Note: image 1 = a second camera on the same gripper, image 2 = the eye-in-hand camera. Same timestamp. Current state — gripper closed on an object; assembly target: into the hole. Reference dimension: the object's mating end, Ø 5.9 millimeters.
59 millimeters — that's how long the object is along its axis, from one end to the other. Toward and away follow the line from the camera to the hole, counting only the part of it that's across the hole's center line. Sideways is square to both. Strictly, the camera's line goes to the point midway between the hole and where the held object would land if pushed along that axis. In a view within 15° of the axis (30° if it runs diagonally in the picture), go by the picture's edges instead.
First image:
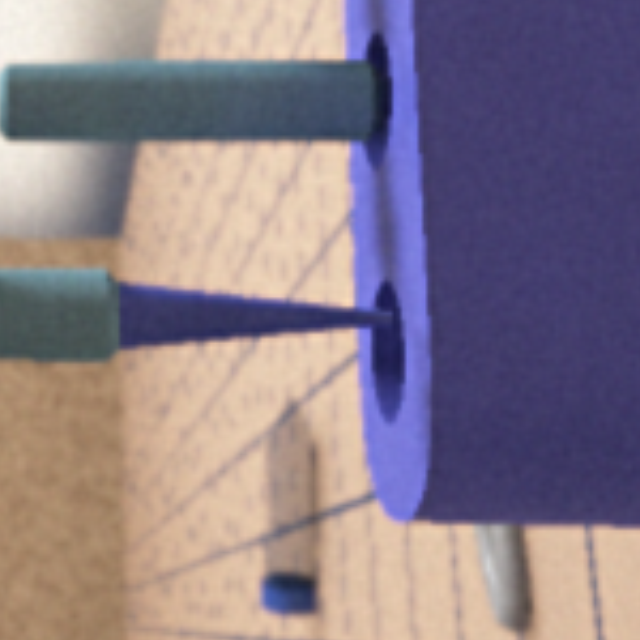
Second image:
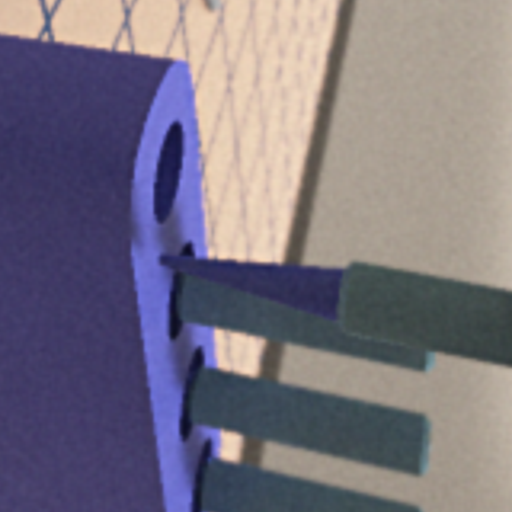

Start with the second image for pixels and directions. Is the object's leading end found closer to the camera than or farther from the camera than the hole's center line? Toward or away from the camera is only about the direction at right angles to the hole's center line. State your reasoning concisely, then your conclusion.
The second image: leading end at x=159, y=259, hole at x=169, y=171
The first image: leading end at x=391, y=318, hole at x=387, y=352
Let g be the gap along the axis, d the offset away from the second image's camera, and s the offset downward in the second image
s ≈ 10.6 mm
In the second image it looks 0.6 mm out along the axis: 0.97 g + 0.25 d - 0.01 s = 0.6
In the first image it looks -2.8 mm across the axis (down is positive): -0.74 d - 0.68 s = -2.8
Solving: g = 2.3 mm, d = -6.0 mm
Answer: closer
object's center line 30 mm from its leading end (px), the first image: x=35, y=315
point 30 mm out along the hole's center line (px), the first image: x=61, y=348
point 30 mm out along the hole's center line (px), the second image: x=394, y=210
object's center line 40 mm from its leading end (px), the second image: x=488, y=324
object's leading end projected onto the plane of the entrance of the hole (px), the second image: x=141, y=256
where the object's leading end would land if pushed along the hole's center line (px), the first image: x=418, y=318
